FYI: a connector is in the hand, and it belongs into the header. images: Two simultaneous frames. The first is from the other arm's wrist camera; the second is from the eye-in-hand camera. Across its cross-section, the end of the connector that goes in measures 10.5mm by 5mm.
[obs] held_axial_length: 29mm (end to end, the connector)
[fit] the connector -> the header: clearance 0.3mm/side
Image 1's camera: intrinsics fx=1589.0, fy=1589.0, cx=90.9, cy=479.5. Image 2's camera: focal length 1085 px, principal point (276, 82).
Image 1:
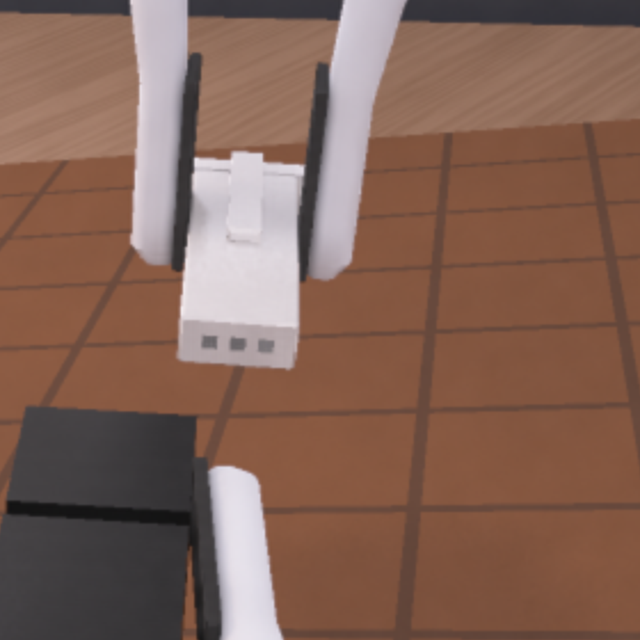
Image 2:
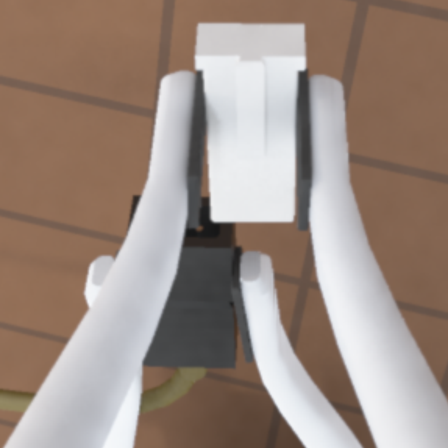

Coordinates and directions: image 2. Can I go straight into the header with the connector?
No. Move the connector 10 mm left and 6 mm to the far side. Then push it straight in.

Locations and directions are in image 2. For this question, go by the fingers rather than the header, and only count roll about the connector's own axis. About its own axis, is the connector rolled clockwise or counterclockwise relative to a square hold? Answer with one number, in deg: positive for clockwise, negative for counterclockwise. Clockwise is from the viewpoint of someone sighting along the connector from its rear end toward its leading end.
0
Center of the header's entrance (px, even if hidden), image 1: (110, 452)
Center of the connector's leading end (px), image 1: (237, 344)
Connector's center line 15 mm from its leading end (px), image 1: (241, 256)
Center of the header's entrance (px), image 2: (180, 221)
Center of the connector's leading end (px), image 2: (253, 208)
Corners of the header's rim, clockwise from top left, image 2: (143, 204), (222, 206), (219, 238), (138, 236)
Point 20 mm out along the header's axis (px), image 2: (172, 121)
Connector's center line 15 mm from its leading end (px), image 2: (251, 127)
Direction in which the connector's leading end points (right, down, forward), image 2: [-0.01, 0.72, 0.69]
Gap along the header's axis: 10 mm
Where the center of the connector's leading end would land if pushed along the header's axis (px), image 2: (253, 254)
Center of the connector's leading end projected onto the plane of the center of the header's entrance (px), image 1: (234, 409)
